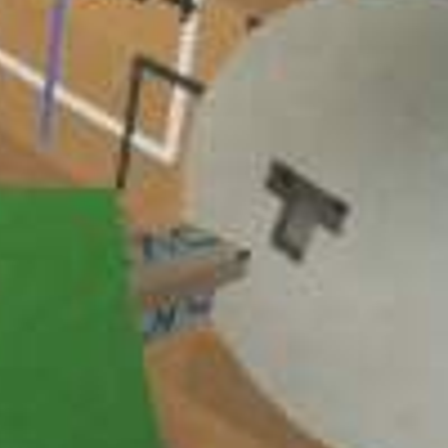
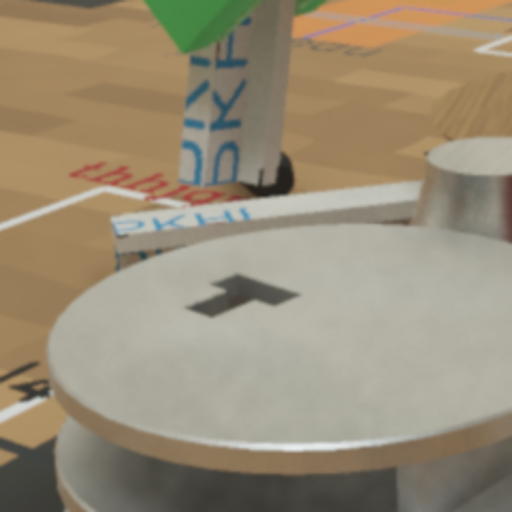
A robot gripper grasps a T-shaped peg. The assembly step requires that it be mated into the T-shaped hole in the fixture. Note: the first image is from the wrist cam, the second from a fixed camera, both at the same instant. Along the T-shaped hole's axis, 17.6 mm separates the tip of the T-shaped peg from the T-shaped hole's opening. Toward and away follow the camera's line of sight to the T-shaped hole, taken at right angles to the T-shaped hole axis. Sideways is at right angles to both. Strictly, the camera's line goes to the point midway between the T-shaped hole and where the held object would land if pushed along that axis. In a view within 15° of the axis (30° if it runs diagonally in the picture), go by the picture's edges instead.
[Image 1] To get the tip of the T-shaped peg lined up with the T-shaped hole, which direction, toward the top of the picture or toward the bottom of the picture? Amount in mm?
0.7 mm up
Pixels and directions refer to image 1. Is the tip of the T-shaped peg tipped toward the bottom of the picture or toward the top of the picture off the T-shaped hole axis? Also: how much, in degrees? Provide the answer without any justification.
5° down
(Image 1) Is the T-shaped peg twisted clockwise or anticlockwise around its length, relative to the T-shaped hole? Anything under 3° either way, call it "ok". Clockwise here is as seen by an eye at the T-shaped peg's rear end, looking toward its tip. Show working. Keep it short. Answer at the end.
Across its tip, its midline runs from (195, 313) to (214, 235)
Matched to the T-shaped hole, that would run from (188, 309) to (221, 239)
So it's rolled about 12° anticlockwise
So: anticlockwise
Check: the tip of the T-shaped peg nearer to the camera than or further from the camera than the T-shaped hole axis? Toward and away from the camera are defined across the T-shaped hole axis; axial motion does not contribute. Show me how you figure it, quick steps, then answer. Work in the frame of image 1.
Image 1: tip at (204, 275), T-shaped hole at (296, 219)
Image 2: tip at (217, 179), T-shaped hole at (234, 297)
Let g be the gap along the axis, d the offset away from image 1's camera, and s the offset downward in image 1
s ≈ 0.7 mm
In image 1 it looks 13.5 mm out along the axis: 0.7 g + 0.71 d = 13.5
In image 2 it looks 16.0 mm out along the axis: 0.93 g - 0.06 d - 0.37 s = 16.0
Solving: g = 17.6 mm, d = 1.7 mm
So: further
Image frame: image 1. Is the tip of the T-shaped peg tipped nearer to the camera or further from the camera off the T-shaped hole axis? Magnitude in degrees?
9° further
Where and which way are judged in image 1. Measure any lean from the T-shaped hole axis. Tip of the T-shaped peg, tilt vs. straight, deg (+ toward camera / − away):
-9°
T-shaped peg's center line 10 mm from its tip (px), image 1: (153, 293)
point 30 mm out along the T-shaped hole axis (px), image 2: (223, 89)
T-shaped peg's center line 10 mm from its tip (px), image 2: (224, 107)
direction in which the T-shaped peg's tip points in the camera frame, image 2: [-0.12, 0.99, 0.11]
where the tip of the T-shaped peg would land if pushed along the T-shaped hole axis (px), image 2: (223, 300)
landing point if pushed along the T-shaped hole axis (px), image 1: (292, 228)
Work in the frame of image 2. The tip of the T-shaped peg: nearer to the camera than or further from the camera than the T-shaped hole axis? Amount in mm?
0.9 mm nearer
